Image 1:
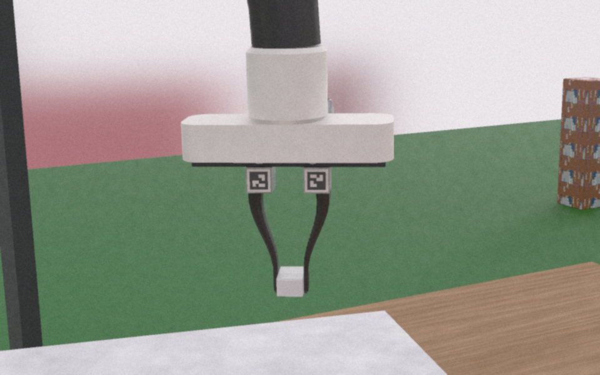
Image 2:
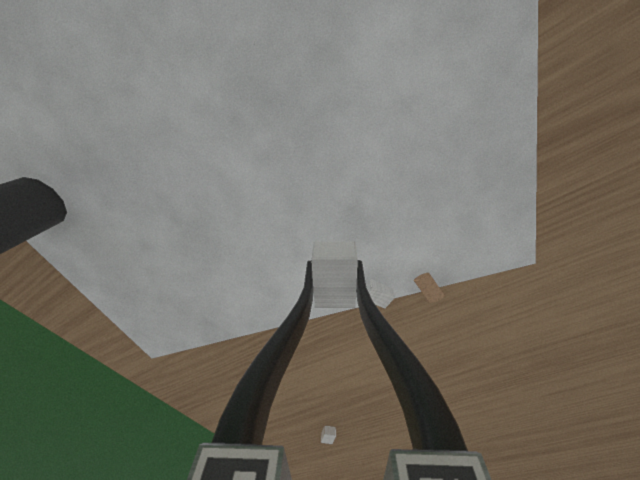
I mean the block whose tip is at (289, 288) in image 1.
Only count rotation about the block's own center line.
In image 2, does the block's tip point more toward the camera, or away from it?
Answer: away
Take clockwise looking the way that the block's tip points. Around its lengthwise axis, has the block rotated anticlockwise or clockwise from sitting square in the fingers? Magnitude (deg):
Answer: 0 degrees
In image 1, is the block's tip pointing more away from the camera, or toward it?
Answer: toward
